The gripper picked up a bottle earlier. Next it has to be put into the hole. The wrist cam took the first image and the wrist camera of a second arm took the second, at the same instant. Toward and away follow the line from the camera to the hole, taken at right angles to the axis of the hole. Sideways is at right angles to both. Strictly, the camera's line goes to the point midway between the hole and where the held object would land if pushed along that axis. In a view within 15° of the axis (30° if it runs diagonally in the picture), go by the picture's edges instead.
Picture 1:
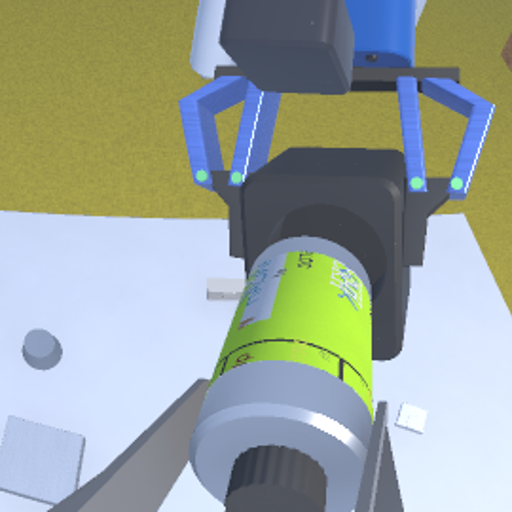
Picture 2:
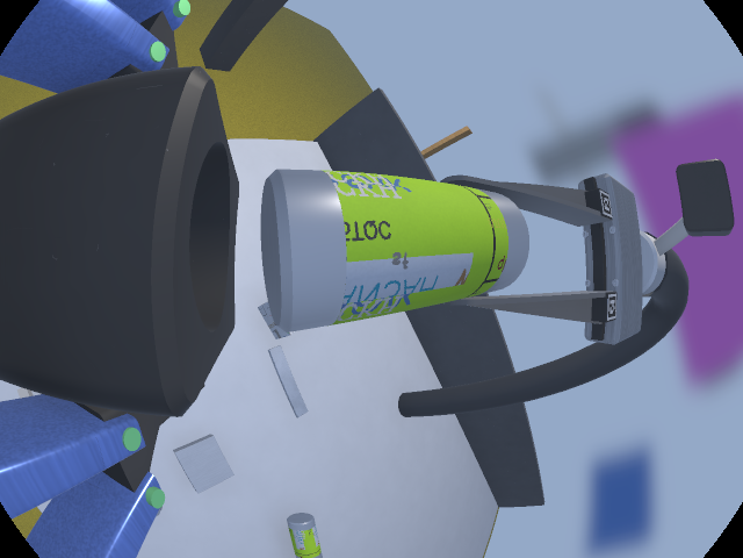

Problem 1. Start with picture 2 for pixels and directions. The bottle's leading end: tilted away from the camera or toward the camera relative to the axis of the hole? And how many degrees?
toward, 7°

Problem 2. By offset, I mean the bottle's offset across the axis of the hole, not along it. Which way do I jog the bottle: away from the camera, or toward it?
toward

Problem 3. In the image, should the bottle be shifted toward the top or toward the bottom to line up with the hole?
Toward the top

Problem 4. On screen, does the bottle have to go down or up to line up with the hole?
Up

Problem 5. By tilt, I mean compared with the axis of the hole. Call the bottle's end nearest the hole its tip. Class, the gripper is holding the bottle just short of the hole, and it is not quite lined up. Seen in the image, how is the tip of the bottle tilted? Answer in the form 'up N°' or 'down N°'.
down 6°

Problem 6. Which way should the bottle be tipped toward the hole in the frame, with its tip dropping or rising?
rising
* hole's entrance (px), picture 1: [325, 263]
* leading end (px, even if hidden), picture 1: [309, 288]
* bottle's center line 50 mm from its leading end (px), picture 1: [295, 375]
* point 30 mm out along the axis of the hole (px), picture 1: [308, 295]
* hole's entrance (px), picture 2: [215, 236]
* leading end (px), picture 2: [268, 252]
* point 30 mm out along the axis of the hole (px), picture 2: [332, 240]
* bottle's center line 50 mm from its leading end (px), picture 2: [420, 243]
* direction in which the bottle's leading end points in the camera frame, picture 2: [-0.88, 0.10, -0.47]
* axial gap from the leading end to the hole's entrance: 13.5 mm
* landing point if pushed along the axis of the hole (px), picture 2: [218, 251]
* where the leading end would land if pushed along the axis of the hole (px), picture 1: [317, 274]

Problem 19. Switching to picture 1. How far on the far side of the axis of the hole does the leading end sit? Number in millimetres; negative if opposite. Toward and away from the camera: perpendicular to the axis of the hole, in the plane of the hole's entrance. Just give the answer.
+5.7

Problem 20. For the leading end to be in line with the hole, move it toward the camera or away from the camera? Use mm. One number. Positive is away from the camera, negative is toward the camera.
-5.7
